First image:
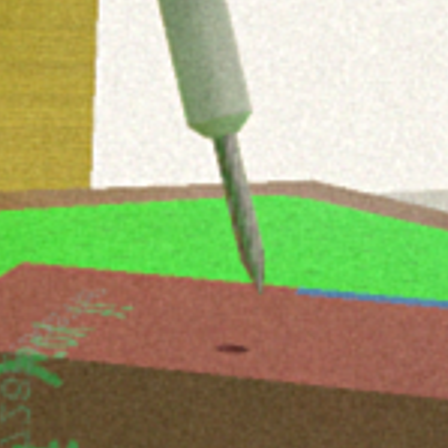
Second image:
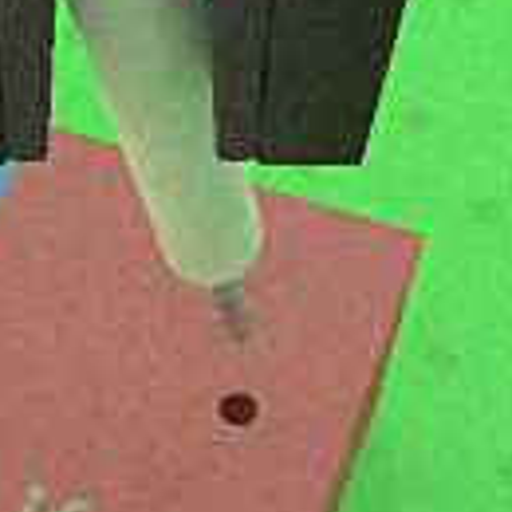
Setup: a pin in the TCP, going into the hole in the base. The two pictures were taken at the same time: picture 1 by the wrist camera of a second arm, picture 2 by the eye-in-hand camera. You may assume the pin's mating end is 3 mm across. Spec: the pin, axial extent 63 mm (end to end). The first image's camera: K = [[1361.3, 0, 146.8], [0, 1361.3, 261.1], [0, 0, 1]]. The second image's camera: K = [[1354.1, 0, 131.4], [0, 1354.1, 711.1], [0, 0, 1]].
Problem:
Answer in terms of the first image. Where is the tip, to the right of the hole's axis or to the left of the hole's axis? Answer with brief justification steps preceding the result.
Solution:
Tip at x=261, y=294, hole at x=232, y=349
Gap along the axis ≈ 6.5 mm
Pushed straight in, it lands at x=257, y=349
Its miss has a component of 25.7 px right
Scale that way ≈ 8.63 px/mm
Offset = 25.7 / 8.63 = 3.0 mm
Answer: right
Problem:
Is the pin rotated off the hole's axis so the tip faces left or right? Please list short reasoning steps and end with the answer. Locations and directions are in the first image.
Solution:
Tip at x=261, y=294
30 mm back along its center line: x=201, y=40
If it were straight, that would be at x=278, y=31
The difference has a component of 77.2 px left
At about 8.88 px/mm, that's 77.2 / 8.88 = 8.7 mm
Its tail end leans asin(8.7 / 30) = 17° that way, so its tip points right
Answer: right
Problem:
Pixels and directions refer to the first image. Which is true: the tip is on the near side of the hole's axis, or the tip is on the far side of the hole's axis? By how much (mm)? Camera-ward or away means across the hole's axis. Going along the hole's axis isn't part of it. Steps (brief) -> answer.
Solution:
The first image: tip at x=261, y=294, hole at x=232, y=349
The second image: tip at x=244, y=341, hole at x=238, y=409
Let g be the gap along the axis, d the offset away from the first image's camera, and s the offset to the right in the first image
s ≈ 3.0 mm
In the first image it looks 6.4 mm out along the axis: 0.97 g + 0.26 d = 6.4
In the second image it looks -0.2 mm across the axis (right is positive): -0.99 d + 0.1 s = -0.2
Solving: g = 6.5 mm, d = 0.5 mm
Answer: far side, 0.5 mm
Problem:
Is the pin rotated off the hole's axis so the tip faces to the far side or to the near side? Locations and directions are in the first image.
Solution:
near side
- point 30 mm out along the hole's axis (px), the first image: x=248, y=89
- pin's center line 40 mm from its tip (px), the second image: x=169, y=102
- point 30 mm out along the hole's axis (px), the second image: x=266, y=182
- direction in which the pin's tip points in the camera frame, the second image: [0.20, 0.13, 0.97]
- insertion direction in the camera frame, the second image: [0.00, 0.38, 0.93]
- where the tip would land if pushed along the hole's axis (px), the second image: x=239, y=383
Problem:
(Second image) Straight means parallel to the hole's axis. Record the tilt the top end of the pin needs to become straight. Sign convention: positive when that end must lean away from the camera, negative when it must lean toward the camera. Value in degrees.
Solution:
16°
